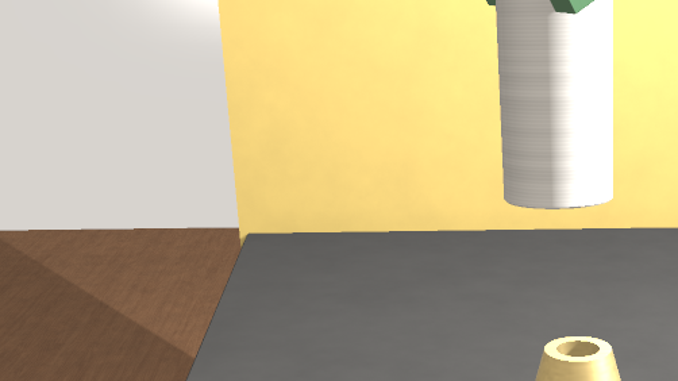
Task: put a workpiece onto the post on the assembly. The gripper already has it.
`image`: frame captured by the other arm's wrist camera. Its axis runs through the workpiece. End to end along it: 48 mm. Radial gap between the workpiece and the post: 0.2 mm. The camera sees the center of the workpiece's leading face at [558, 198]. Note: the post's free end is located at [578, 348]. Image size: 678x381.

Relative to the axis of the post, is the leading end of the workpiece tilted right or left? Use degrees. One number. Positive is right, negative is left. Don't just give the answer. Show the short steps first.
Leading end at [558, 198]
20 mm back along its center line: [555, 62]
If it were straight, that would be at [557, 63]
The difference has a component of 2.5 px left
At about 6.86 px/mm, that's 2.5 / 6.86 = 0.4 mm
Its tail end leans asin(0.4 / 20) = 1° that way, so its leading end points right
So: 1
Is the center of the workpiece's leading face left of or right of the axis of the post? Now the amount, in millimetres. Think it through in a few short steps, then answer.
Leading end at [558, 198], post at [578, 348]
Gap along the axis ≈ 22.8 mm
Pushed straight on, it lands at [559, 338]
Its miss has a component of 18.3 px left
Scale that way ≈ 6.27 px/mm
Offset = 18.3 / 6.27 = 2.9 mm
So: Left, 2.9 mm
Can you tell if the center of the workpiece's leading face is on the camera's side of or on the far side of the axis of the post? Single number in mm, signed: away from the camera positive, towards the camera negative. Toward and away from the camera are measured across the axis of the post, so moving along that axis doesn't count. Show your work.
Leading end at [558, 198], post at [578, 348]
Gap along the axis ≈ 22.8 mm
Pushed straight on, it lands at [559, 338]
Its miss has a component of 10.6 px away from the camera
Scale that way ≈ 2.3 px/mm
Offset = 10.6 / 2.3 = 4.6 mm
So: 4.6
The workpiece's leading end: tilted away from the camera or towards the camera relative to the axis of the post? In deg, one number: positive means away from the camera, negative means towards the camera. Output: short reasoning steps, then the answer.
Leading end at [558, 198]
20 mm back along its center line: [555, 62]
If it were straight, that would be at [557, 63]
The difference has a component of 0.6 px away from the camera
At about 0.7 px/mm, that's 0.6 / 0.7 = 0.9 mm
Its tail end leans asin(0.9 / 20) = 3° that way, so its leading end points towards the camera
So: -3
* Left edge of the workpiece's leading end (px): [504, 199]
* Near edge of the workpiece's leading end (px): [558, 209]
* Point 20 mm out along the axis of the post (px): [578, 224]
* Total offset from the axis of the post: 5.5 mm
